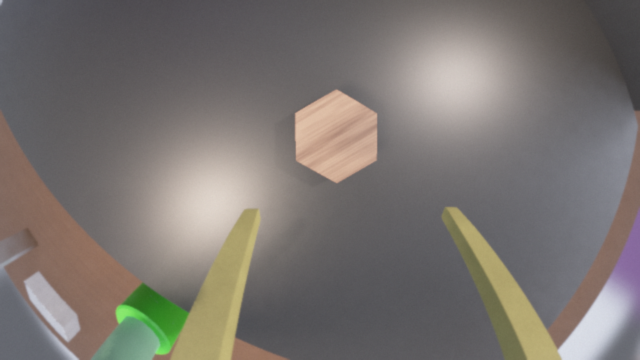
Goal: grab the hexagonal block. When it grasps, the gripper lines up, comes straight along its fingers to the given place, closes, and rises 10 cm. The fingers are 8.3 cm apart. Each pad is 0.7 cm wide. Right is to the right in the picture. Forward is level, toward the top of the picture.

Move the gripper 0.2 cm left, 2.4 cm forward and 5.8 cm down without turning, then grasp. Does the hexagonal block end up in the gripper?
No.

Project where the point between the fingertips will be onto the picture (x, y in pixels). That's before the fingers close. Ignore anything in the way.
[339, 146]

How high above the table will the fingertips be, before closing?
3.2 cm

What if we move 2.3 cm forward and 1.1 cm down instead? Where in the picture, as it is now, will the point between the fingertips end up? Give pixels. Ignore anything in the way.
[355, 158]

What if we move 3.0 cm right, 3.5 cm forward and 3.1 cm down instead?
[403, 132]

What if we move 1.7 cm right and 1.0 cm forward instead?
[397, 190]

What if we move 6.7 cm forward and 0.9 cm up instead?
[363, 45]
